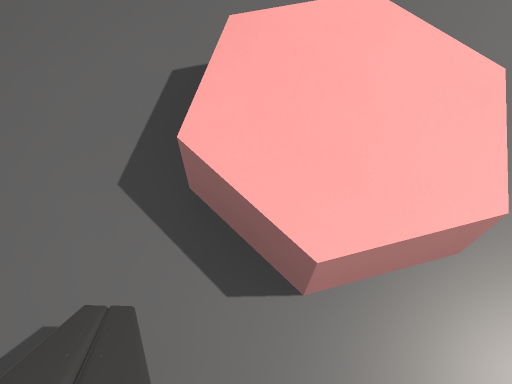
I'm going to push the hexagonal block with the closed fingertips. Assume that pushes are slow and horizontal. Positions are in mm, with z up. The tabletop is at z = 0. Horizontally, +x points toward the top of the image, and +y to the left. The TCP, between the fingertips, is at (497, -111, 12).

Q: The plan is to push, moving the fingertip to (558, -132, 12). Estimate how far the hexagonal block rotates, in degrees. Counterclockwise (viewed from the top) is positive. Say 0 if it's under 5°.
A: -25
